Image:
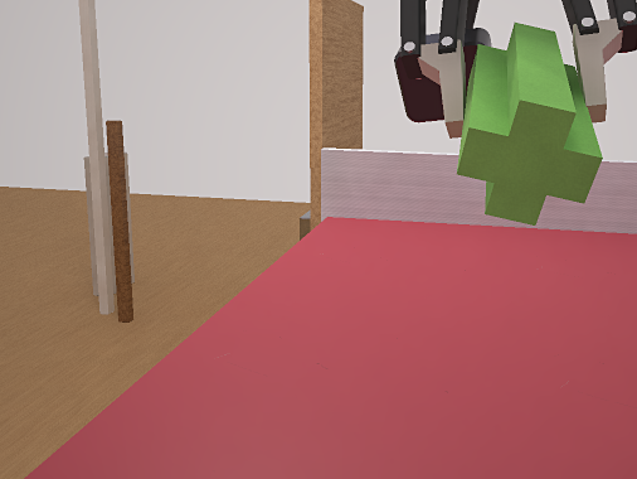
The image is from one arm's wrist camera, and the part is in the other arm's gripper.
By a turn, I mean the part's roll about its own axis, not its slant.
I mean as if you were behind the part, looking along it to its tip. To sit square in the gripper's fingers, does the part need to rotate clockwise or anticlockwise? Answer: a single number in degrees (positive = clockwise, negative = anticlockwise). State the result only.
21.1
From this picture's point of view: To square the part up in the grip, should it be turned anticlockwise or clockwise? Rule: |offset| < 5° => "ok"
anticlockwise
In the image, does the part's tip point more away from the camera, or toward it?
toward
